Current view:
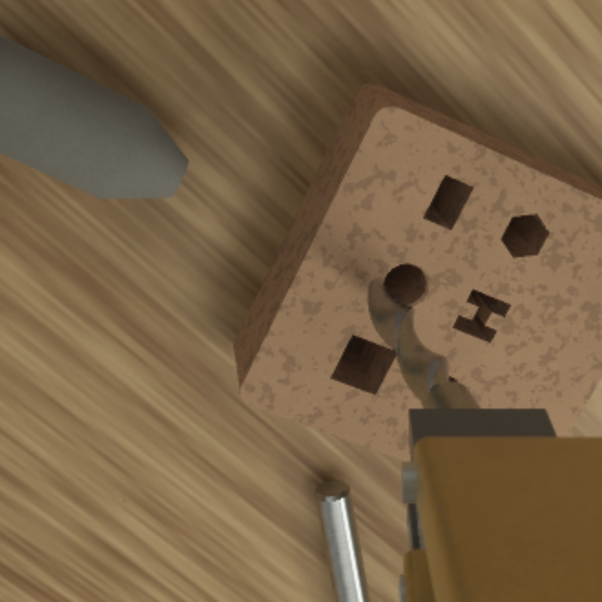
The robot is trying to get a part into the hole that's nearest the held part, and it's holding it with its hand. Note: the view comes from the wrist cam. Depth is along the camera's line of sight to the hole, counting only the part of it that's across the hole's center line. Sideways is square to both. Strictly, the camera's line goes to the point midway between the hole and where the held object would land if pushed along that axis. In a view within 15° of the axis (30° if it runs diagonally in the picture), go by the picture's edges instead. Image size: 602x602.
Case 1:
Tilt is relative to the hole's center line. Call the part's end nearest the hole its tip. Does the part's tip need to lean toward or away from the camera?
It needs to lean away from the camera.
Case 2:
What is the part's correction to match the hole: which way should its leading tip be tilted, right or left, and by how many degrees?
Right, 2.7 degrees
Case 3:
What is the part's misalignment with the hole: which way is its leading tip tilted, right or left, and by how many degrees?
Left, 2.7 degrees
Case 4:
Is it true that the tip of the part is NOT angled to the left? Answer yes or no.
no
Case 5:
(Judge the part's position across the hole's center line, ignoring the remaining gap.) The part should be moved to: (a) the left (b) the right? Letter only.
b
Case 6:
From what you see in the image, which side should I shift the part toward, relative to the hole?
The right
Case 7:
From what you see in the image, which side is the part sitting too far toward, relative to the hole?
The left
